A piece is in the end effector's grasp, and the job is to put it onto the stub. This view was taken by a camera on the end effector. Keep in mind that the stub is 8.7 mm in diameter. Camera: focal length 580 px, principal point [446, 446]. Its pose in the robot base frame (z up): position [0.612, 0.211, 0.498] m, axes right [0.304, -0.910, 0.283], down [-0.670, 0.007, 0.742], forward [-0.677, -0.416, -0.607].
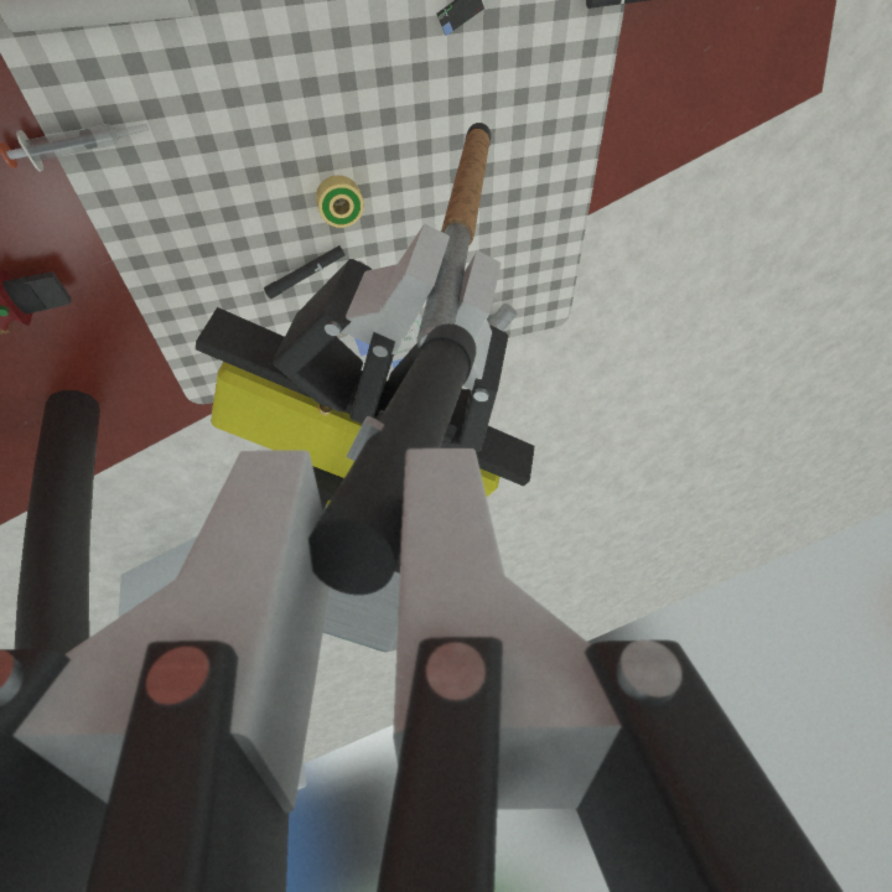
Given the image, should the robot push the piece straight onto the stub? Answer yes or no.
No. Swing the piece's tail end 5.3 deg to the right and 16.4 deg away from the viewer, pivoting on its leading end. Move the piece 4.2 mm to the left and 0.9 mm away from the viewer. Then push it straight on.
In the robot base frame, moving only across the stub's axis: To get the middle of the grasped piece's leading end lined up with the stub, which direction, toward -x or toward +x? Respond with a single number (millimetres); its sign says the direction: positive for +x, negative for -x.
-1.5
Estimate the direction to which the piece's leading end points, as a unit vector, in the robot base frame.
[-0.26, -0.50, -0.82]
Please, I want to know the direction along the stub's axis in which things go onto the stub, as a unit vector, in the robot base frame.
[0.00, -0.40, -0.92]
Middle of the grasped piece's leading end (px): [450, 349]
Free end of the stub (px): [433, 344]
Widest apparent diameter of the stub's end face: 27 px
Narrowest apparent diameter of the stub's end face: 22 px
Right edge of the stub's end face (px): [446, 347]
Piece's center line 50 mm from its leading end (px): [408, 437]
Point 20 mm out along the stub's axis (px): [422, 395]
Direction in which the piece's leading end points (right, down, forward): [0.15, -0.44, 0.89]
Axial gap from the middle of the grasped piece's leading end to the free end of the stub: 1.9 mm
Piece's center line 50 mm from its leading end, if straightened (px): [422, 506]
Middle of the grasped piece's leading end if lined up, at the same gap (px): [432, 349]
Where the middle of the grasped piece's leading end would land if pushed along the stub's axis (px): [451, 345]
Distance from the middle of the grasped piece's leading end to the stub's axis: 4.3 mm
